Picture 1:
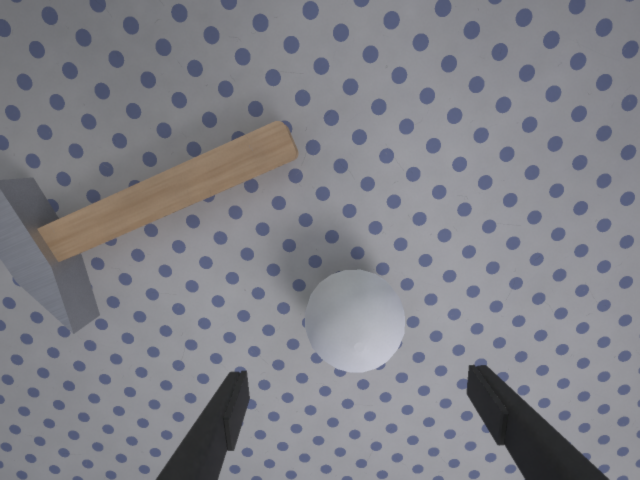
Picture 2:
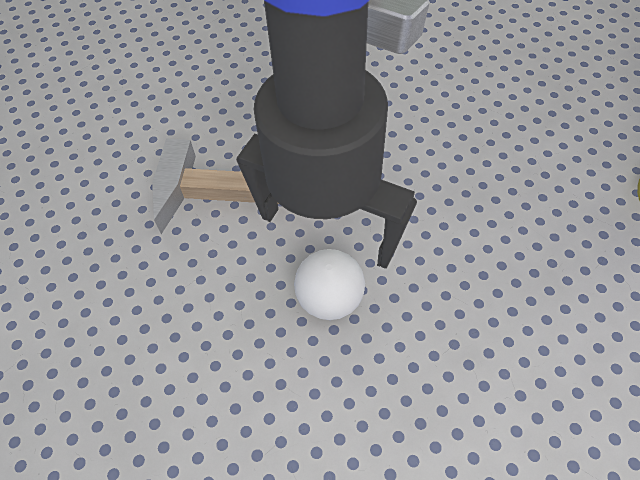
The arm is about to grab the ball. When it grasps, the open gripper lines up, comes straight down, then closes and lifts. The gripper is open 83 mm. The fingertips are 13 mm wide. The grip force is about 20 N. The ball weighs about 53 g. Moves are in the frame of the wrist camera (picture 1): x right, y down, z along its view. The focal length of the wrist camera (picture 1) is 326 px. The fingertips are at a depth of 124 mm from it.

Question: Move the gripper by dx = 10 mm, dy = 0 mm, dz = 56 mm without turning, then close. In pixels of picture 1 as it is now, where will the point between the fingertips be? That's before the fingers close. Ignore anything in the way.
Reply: (363, 338)

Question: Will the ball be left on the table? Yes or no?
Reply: No

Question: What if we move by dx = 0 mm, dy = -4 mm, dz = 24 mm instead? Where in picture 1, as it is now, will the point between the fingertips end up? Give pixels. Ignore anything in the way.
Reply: (351, 349)

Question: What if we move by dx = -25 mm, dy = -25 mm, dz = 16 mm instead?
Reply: (294, 307)

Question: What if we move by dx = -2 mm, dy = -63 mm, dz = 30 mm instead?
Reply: (344, 221)

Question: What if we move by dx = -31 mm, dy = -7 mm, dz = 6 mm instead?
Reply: (278, 356)
